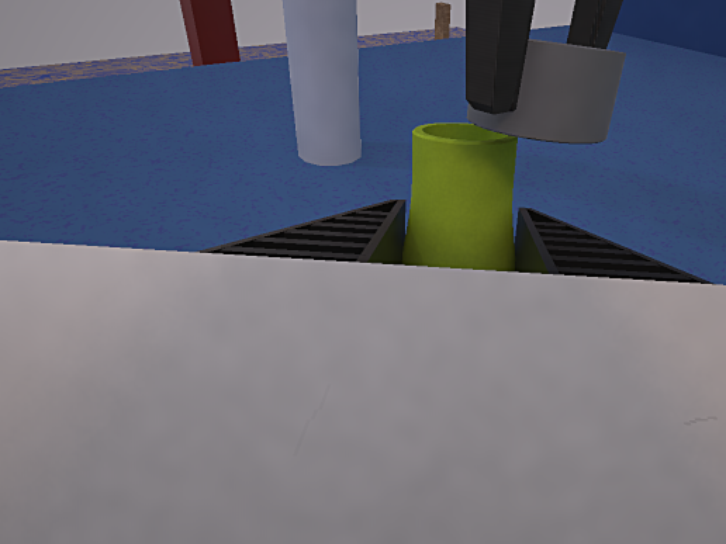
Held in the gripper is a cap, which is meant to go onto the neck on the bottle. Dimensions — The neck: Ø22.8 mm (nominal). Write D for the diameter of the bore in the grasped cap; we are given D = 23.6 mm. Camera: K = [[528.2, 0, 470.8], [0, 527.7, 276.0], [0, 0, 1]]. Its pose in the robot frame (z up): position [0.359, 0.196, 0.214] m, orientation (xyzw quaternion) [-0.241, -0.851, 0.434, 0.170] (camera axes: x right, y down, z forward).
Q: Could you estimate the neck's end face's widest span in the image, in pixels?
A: 101
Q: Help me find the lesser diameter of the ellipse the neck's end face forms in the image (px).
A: 19
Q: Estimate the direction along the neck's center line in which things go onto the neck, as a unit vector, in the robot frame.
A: [0.07, 0.14, -0.99]
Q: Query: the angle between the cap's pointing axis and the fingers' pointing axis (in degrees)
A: 3
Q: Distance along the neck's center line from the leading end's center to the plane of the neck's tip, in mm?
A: 4 mm
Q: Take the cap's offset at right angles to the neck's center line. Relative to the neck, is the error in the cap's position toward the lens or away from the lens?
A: Toward the lens
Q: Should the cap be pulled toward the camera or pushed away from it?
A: pushed
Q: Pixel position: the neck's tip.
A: (465, 131)
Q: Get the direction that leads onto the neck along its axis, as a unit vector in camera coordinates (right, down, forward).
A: [-0.06, 0.90, 0.43]
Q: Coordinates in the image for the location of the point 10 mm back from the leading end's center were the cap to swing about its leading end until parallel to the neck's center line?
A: (541, 72)
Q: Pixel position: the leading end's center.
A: (536, 127)
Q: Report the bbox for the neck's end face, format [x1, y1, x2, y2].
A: [414, 122, 515, 142]
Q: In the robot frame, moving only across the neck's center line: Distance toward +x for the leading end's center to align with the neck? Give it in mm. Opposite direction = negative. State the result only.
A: 4
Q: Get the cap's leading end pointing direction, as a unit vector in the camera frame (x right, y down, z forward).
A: [-0.12, 0.90, 0.43]
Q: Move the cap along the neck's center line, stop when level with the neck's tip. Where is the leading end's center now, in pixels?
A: (533, 147)
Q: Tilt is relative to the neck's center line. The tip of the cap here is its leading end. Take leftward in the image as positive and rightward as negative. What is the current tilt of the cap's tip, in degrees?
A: 4°
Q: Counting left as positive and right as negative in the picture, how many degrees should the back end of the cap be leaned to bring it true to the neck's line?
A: 4°
